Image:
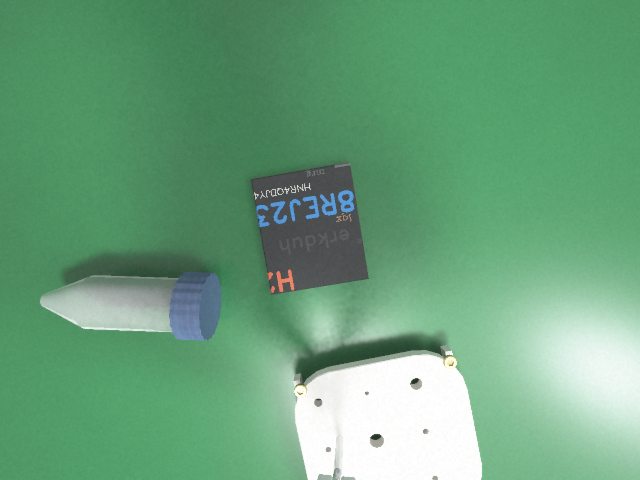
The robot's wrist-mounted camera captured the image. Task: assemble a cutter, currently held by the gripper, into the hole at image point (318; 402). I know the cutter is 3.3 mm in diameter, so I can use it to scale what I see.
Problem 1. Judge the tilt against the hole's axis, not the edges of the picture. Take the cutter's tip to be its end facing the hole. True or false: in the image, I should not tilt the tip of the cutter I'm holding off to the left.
False
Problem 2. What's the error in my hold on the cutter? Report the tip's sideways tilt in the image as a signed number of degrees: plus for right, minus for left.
4°
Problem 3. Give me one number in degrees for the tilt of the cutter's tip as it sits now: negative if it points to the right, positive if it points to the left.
-4°
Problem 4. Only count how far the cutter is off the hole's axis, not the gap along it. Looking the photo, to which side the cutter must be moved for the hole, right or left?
Left
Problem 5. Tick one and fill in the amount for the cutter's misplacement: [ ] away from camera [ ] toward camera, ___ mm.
Away from camera, 14.8 mm
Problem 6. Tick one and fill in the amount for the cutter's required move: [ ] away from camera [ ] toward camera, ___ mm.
Toward camera, 14.8 mm
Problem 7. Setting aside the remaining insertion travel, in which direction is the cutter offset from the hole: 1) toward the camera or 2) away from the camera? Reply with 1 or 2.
2
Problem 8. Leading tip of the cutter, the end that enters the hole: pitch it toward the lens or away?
Toward the lens
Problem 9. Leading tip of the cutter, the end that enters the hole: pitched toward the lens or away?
Away
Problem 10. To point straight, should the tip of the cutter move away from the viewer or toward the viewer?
toward
